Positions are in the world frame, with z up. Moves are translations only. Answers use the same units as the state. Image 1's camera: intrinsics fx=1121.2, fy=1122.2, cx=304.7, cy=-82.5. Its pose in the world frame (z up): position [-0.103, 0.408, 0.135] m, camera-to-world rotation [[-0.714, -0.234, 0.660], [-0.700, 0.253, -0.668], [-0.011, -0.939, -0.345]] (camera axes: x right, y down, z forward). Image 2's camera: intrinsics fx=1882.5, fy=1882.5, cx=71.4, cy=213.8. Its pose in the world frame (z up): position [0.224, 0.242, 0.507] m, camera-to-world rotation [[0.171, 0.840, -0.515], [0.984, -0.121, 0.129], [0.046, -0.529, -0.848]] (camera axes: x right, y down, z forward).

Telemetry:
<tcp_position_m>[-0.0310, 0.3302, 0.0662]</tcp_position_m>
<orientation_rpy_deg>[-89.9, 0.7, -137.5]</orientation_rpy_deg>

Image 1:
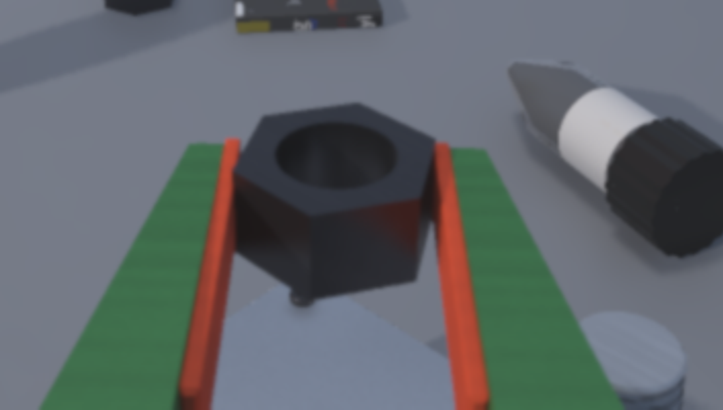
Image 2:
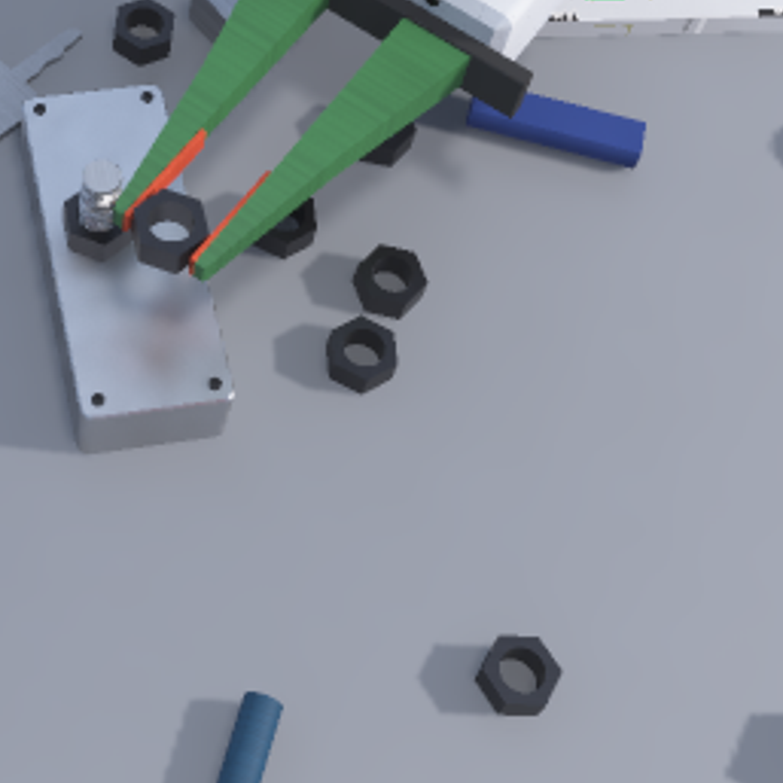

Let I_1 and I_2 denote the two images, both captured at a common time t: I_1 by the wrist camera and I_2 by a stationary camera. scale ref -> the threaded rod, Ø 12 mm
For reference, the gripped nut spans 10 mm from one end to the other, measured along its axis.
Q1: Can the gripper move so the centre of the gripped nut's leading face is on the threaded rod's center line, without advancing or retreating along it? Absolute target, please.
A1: [-0.0587, 0.3172, 0.0662]
